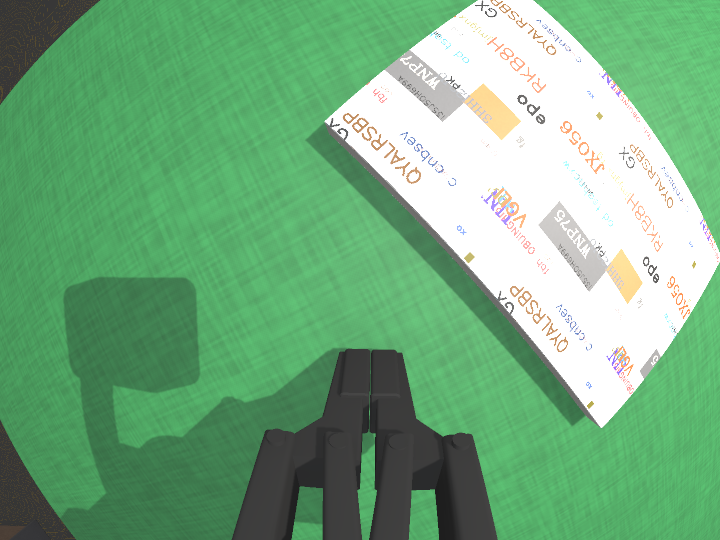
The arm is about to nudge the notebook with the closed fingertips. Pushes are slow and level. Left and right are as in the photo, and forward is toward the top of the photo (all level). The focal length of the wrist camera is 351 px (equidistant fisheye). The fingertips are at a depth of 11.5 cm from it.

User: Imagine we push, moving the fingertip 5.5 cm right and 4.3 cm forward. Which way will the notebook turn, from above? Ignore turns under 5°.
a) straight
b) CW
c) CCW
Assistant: a

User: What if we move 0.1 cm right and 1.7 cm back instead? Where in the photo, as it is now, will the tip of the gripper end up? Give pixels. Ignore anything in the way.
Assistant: [373, 413]
